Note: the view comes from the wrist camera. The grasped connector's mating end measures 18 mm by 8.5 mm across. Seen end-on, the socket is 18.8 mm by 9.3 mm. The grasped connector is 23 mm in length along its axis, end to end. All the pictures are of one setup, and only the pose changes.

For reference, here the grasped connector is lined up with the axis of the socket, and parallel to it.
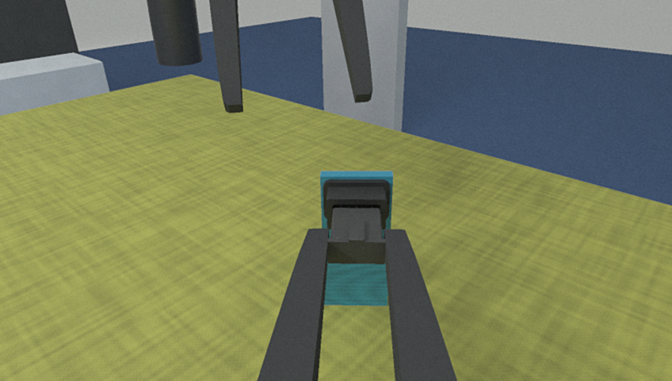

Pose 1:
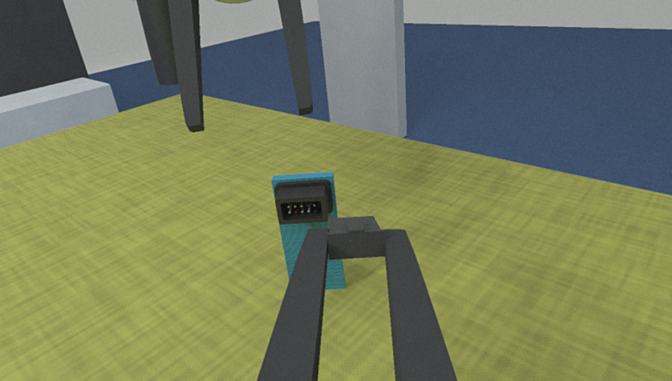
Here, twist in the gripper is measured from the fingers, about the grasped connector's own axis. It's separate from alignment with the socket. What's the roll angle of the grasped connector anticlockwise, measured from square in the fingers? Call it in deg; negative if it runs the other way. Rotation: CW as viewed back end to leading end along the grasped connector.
+2.6
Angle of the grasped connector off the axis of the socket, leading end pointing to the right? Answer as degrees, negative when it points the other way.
-2.8
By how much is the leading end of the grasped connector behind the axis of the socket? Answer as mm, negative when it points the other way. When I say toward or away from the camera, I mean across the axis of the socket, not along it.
-13.6
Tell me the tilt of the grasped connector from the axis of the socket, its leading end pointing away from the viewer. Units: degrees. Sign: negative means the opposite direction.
+18.1
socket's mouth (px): (301, 210)
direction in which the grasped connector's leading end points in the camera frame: [-0.05, -0.16, 0.99]

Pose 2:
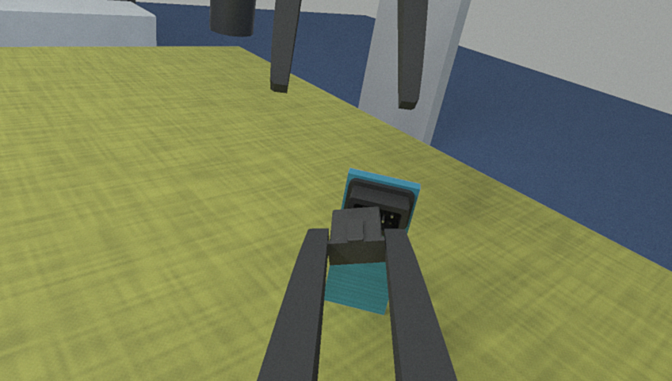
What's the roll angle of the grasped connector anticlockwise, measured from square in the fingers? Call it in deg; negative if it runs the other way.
+5.1
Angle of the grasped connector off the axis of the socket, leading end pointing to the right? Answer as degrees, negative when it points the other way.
-7.7
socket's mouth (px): (375, 218)
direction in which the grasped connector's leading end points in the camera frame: [0.04, -0.45, 0.89]

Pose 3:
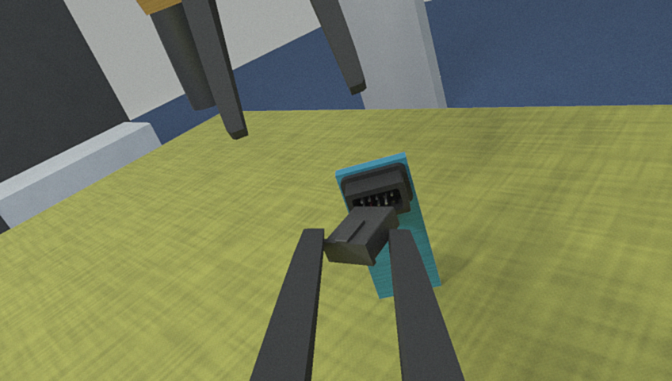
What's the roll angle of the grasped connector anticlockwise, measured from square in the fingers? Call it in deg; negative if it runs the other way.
+22.5
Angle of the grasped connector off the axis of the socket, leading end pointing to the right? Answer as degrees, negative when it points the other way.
+29.8
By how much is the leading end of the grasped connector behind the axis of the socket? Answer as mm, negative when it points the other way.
+2.2
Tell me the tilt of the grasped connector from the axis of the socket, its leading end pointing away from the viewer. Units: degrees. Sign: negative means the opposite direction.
-6.1
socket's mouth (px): (377, 204)
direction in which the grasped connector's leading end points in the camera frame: [0.52, -0.52, 0.68]

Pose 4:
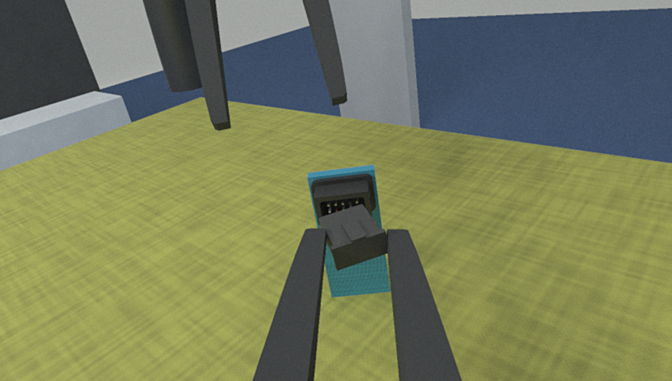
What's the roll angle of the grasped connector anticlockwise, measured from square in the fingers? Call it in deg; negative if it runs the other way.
+11.2
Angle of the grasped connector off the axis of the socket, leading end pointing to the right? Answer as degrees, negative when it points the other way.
-17.2
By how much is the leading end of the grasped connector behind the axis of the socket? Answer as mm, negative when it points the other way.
-4.0
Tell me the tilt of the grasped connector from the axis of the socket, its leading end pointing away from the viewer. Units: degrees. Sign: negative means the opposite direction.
+4.1
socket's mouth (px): (343, 209)
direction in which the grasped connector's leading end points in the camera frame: [-0.26, -0.38, 0.88]

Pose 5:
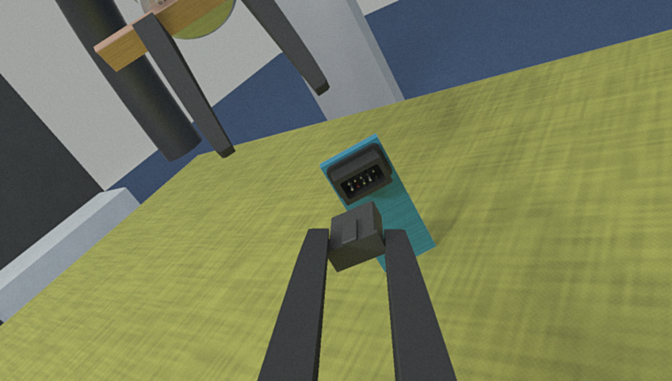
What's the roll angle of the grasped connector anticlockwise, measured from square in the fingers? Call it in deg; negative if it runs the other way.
+26.5
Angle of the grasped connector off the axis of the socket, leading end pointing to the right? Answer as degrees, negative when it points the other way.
+8.1
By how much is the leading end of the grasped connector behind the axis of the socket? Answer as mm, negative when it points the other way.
+1.0
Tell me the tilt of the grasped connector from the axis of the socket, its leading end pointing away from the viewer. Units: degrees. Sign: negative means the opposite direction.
-0.2
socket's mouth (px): (363, 182)
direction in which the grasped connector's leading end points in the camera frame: [0.04, -0.45, 0.89]

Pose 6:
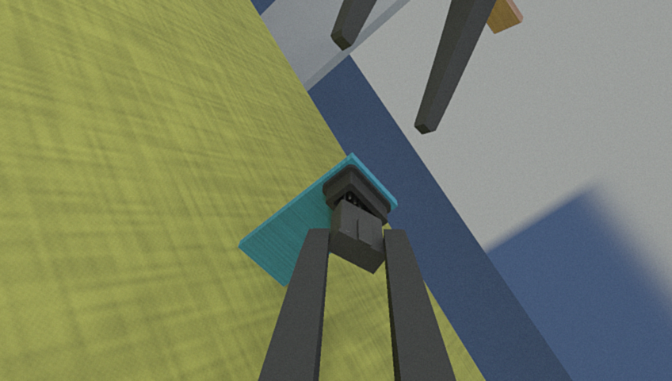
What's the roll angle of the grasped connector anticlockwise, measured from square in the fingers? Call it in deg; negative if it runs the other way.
-31.8
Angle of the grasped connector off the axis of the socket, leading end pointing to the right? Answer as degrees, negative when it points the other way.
0.0
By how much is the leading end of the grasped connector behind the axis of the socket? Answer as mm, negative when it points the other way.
-0.3
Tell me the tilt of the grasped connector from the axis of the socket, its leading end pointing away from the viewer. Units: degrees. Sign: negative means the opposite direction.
0.0
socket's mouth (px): (356, 212)
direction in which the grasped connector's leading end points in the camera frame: [0.04, -0.45, 0.89]

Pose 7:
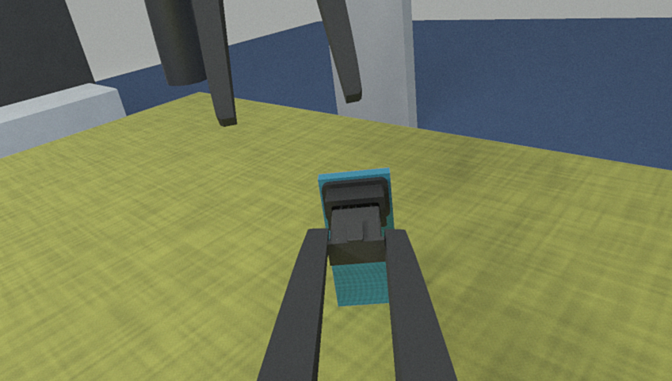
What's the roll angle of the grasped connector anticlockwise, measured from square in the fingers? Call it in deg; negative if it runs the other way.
+6.3
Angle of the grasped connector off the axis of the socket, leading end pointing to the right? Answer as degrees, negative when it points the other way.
0.0
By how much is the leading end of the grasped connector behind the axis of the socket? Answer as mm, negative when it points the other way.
-0.3
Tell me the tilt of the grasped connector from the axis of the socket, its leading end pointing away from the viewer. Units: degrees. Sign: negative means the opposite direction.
0.0
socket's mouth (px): (356, 214)
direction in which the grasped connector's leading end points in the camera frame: [0.04, -0.45, 0.89]
